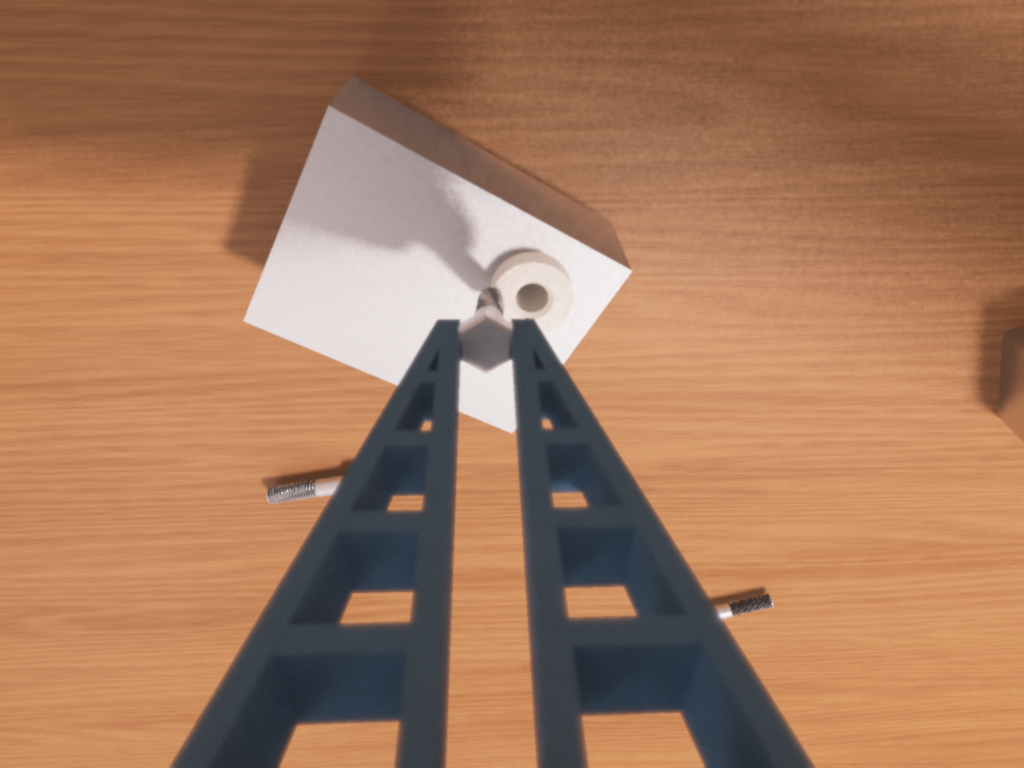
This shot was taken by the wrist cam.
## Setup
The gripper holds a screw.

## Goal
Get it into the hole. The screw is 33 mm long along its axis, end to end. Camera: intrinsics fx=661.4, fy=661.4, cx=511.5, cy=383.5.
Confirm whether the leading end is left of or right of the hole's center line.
Left
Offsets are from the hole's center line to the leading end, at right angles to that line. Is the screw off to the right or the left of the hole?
It's off to the left.
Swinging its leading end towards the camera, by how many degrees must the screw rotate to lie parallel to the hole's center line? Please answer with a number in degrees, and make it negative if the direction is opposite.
14.7
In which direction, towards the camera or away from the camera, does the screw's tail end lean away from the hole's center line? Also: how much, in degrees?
14.7 degrees towards
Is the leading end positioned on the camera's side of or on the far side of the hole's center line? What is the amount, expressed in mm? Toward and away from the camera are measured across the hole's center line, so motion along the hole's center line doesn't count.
1.4 mm to the camera's side
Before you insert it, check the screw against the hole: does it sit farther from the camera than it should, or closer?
Closer
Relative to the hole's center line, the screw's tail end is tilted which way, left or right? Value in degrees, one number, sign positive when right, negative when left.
-1.2
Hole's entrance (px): [532, 300]
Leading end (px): [491, 299]
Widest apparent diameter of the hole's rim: 33 px
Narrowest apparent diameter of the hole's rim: 29 px
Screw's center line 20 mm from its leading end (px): [487, 325]
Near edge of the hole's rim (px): [531, 285]
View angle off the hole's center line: 28.9 degrees
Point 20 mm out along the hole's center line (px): [538, 349]
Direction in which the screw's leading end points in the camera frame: [0.00, -0.36, 0.93]
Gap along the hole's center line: 0.8 mm
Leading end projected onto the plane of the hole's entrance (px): [491, 298]
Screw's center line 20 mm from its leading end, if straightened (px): [492, 349]
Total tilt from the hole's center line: 14.8 degrees
